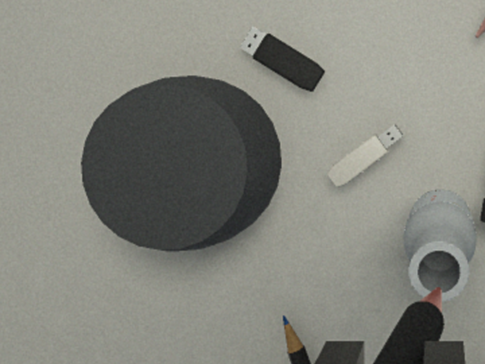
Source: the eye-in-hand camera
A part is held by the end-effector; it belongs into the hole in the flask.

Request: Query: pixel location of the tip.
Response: (438, 290)
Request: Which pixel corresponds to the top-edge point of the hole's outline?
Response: (439, 250)
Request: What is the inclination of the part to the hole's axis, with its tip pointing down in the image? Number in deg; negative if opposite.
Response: 0.3
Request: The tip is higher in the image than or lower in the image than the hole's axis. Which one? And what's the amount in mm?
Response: 3 mm lower
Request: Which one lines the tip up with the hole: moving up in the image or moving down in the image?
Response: Up
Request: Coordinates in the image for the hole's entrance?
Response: (439, 271)
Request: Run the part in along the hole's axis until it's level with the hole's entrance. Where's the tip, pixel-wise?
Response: (438, 279)
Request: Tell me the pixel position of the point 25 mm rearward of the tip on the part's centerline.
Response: (427, 312)
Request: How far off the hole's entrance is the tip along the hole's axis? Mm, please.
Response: Hard to tell from nearly end-on: about 2 to 27 mm. A side view would settle it.
